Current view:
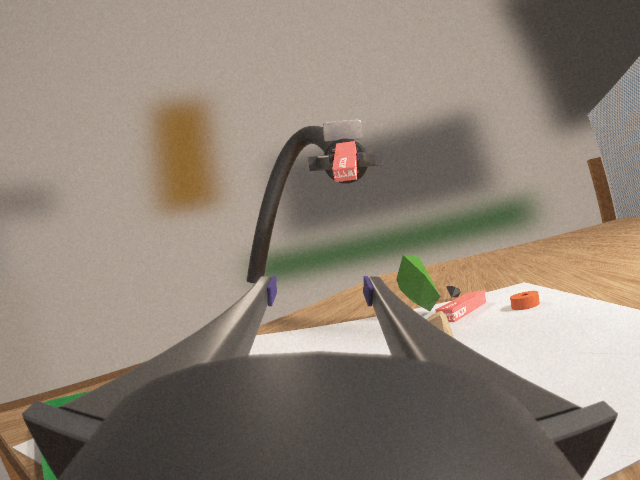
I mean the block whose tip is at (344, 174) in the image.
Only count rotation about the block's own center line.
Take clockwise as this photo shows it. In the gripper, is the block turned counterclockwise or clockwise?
Counterclockwise
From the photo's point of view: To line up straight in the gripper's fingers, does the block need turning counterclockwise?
No
